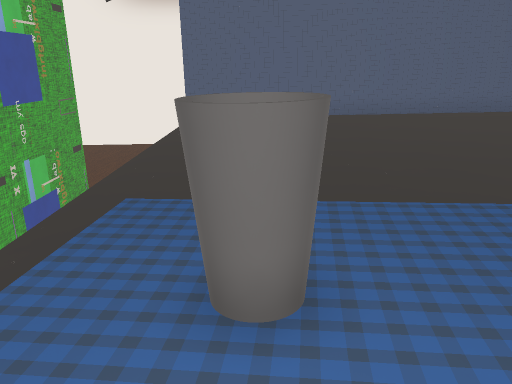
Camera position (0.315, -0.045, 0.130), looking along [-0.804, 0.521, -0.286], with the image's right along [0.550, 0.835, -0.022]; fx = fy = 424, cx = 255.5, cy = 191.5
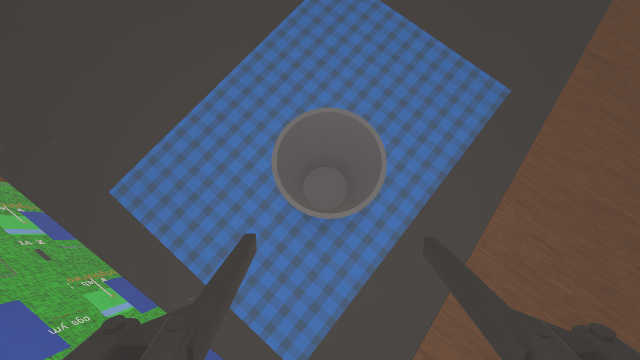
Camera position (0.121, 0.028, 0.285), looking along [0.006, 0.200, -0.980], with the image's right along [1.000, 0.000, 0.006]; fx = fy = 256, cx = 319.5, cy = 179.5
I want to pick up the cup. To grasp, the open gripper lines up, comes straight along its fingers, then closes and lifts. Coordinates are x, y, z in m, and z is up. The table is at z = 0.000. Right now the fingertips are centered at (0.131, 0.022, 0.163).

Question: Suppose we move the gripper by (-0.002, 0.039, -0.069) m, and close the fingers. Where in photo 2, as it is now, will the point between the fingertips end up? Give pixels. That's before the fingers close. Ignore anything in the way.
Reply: (328, 187)

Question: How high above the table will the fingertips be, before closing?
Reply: 0.094 m

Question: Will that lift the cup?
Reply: Yes

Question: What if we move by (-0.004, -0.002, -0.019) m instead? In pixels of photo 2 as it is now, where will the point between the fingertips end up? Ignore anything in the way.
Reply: (330, 247)

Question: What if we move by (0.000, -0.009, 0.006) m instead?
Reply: (341, 267)

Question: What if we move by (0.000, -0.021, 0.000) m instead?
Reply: (340, 292)

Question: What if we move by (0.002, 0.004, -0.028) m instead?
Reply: (339, 234)

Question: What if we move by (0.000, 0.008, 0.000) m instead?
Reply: (339, 226)

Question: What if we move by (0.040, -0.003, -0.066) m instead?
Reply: (388, 244)

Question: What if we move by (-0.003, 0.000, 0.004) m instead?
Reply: (333, 244)
